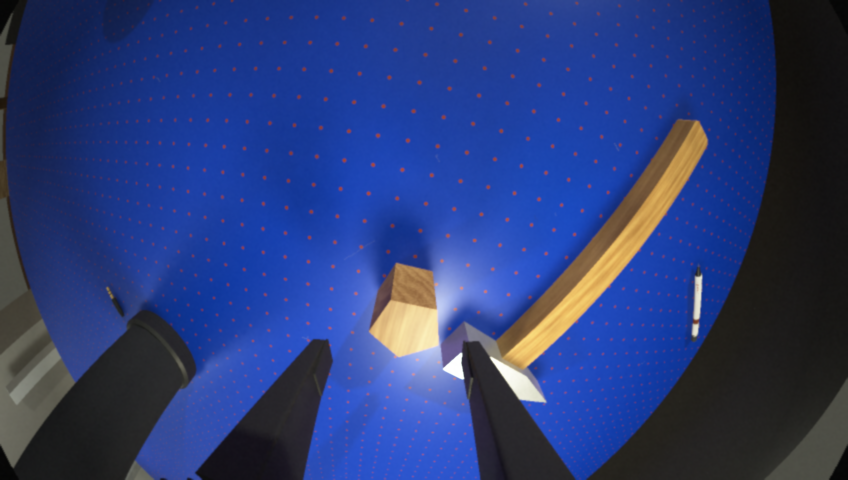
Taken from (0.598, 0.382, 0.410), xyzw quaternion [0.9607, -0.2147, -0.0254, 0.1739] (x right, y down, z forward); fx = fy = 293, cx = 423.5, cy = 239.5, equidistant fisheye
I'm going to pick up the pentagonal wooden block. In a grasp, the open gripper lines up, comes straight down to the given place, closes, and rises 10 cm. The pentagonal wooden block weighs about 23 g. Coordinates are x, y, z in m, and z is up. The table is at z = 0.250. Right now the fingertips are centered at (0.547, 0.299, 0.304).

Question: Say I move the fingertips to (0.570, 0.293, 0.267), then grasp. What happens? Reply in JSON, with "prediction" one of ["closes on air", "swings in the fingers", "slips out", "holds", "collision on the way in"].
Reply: {"prediction": "collision on the way in"}

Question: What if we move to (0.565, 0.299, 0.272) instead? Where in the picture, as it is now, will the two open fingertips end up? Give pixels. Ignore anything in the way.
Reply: (370, 303) and (483, 303)

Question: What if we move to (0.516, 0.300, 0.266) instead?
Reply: (305, 323) and (405, 327)
